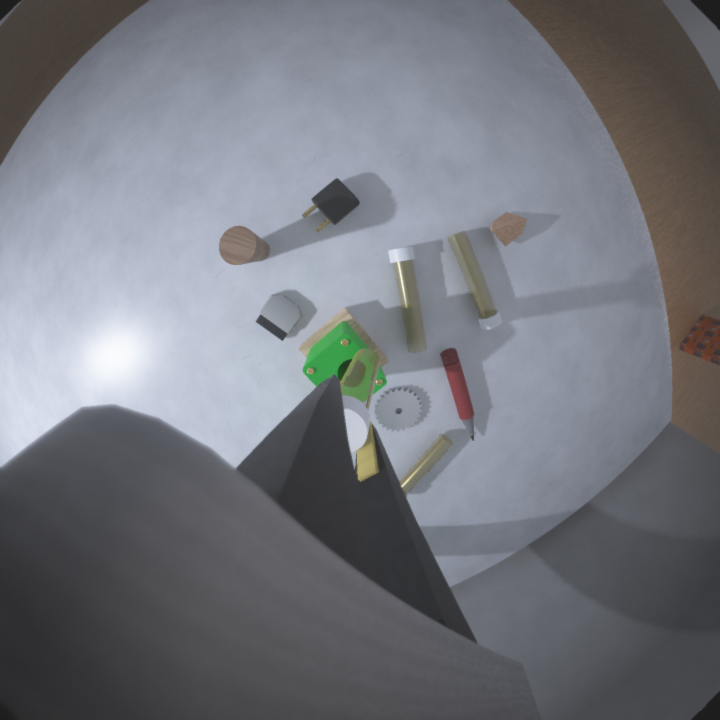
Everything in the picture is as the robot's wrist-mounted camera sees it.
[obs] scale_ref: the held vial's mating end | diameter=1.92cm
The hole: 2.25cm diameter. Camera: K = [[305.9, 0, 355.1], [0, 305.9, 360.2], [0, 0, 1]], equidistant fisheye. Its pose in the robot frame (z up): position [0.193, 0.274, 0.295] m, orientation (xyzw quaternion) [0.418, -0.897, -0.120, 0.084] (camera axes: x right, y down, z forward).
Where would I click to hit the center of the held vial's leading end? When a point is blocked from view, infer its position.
(366, 360)
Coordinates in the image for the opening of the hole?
(352, 373)
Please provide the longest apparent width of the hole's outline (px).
30 px
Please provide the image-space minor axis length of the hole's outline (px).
28 px
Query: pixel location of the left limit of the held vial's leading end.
(355, 362)
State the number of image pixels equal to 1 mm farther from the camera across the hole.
1.3
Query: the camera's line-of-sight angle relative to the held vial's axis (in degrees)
19 degrees
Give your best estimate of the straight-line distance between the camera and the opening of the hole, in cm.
22.9 cm
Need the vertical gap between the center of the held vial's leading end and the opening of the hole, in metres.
0.0067 m
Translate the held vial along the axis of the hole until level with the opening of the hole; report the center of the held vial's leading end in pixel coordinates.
(365, 358)
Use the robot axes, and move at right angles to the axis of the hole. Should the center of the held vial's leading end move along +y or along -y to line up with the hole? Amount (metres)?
+y, 0.0153 m
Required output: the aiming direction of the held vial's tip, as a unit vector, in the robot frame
[-0.11, -0.16, -0.98]
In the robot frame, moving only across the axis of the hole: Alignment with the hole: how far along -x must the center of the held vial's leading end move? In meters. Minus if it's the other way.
+0.0025
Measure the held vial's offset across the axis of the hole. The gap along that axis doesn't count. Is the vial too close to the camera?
Yes.
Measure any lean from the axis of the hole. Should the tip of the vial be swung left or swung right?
It should be swung left.
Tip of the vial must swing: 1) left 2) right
1
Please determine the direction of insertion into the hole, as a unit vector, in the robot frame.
[0.00, 0.00, -1.00]
